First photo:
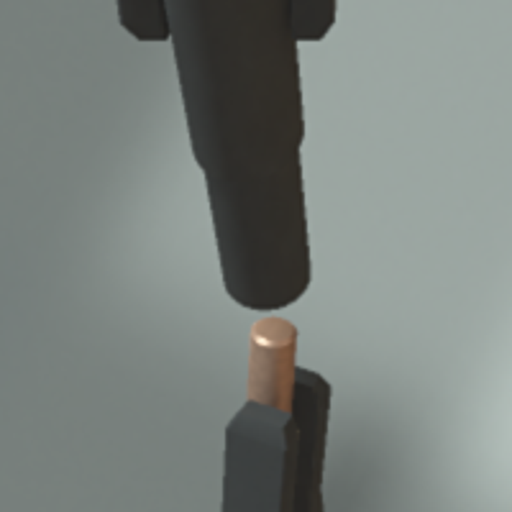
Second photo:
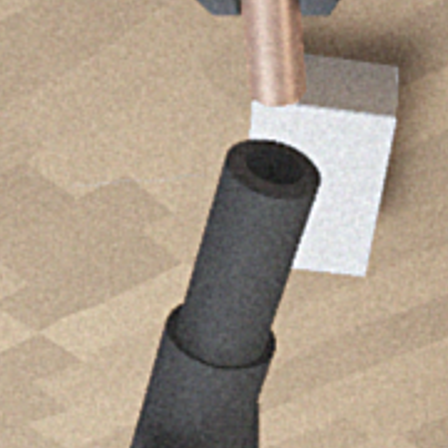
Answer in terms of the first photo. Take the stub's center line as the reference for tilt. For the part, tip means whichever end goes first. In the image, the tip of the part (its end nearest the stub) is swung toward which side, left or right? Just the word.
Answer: right
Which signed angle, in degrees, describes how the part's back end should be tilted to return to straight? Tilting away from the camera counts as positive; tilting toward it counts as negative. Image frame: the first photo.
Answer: +17°
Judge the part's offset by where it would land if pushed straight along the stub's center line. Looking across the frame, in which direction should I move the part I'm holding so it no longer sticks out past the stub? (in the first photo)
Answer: To the right.
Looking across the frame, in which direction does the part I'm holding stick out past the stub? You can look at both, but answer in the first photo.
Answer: To the left.
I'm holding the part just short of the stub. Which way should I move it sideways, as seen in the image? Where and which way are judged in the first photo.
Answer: Right.
